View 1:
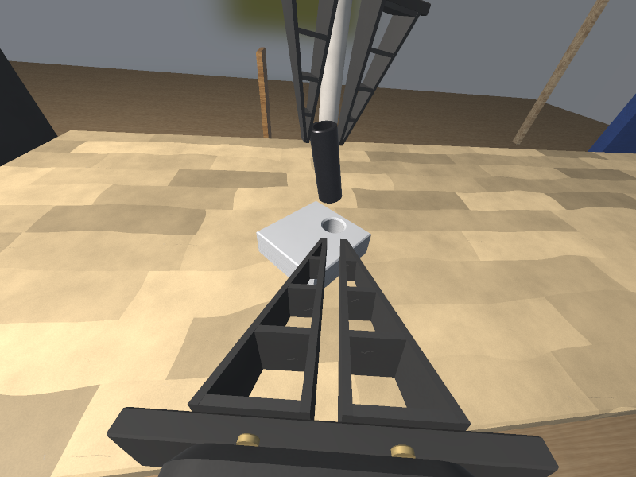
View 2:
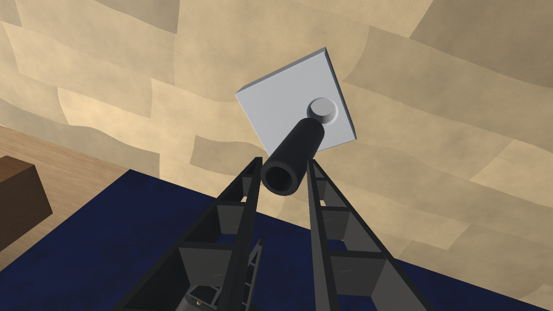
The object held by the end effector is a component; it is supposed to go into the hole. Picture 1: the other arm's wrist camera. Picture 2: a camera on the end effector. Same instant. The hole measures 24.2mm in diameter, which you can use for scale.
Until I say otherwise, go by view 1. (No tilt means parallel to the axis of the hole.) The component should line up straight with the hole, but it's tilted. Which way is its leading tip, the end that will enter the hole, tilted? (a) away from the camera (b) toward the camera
a
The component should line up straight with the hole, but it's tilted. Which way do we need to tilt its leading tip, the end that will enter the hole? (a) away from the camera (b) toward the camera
b
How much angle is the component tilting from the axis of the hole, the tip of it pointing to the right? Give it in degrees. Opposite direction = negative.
+10
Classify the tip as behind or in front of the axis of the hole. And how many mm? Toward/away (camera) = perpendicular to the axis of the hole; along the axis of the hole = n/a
in front, 5 mm
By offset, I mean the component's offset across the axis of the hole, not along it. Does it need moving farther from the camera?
Yes.
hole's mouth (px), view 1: [333, 224]
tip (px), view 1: [330, 196]
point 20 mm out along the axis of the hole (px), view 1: [335, 210]
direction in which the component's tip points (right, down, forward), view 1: [0.10, 0.71, 0.70]
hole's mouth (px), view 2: [322, 112]
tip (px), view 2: [309, 131]
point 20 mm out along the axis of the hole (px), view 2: [321, 121]
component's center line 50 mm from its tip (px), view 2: [288, 163]
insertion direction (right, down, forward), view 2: [0.18, -0.51, 0.84]
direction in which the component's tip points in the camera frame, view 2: [0.36, -0.46, 0.81]
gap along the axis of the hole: 40 mm
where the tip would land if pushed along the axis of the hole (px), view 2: [312, 113]
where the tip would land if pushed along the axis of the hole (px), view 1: [326, 227]
